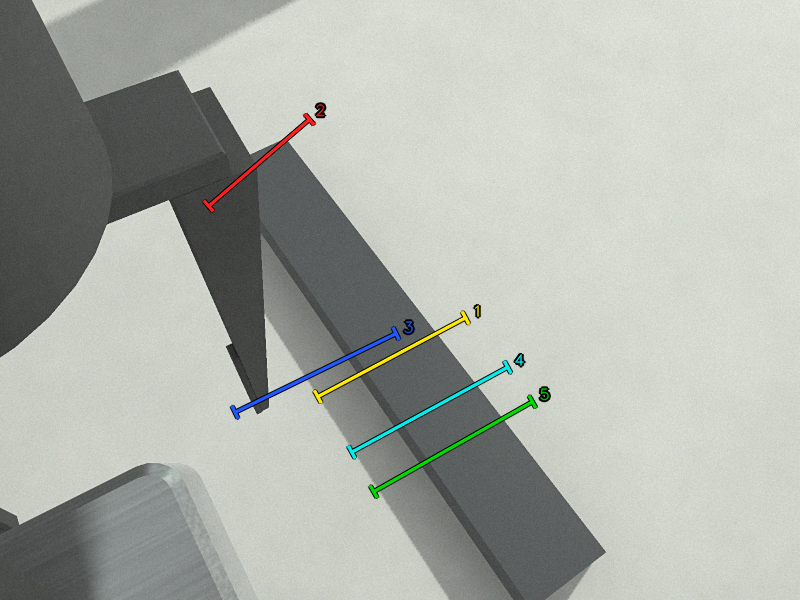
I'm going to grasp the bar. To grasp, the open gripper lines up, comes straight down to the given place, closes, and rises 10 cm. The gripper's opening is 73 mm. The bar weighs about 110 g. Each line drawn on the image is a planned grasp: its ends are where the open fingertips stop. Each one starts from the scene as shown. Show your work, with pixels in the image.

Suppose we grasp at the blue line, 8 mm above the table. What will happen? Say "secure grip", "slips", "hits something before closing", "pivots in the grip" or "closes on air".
Open fingertips: (235, 412) and (396, 333)
Way in: a finger hits the bar at (396, 319).
Answer: hits something before closing

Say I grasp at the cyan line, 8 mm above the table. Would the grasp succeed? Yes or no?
Open fingertips: (351, 452) and (507, 367)
Way in: clear.
The fingers overlap it by 9 mm from their tips.
Width at the pads: 33 mm
Once gripped, the pads press on it head-on.
Weight: about 110 g
Center of mass: (386, 339), 36 mm horizontally from the middle of where it's gripped
The pads can hold that.
Answer: Yes

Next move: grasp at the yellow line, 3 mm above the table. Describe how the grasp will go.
Open fingertips: (317, 396) and (465, 317)
Way in: clear.
The fingers overlap it by 14 mm from their tips.
Width at the pads: 33 mm
Once gripped, the pads press on it head-on.
Weight: about 110 g
Center of mass: (386, 339), 6 mm horizontally from the middle of where it's gripped
The pads can hold that.
Answer: It's held firmly, and lifts cleanly.
